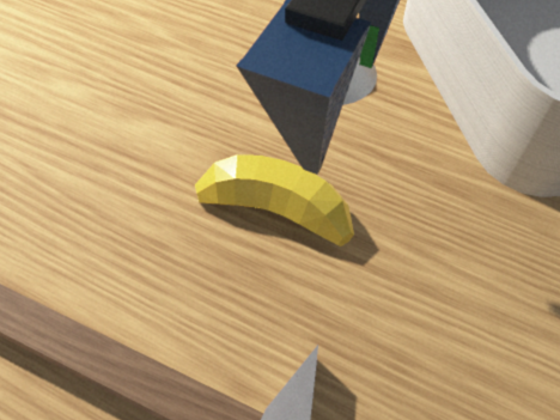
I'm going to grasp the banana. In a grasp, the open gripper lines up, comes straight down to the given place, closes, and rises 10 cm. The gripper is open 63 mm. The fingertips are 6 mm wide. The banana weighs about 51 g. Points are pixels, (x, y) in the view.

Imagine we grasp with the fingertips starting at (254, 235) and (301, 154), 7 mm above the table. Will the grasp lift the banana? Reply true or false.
true
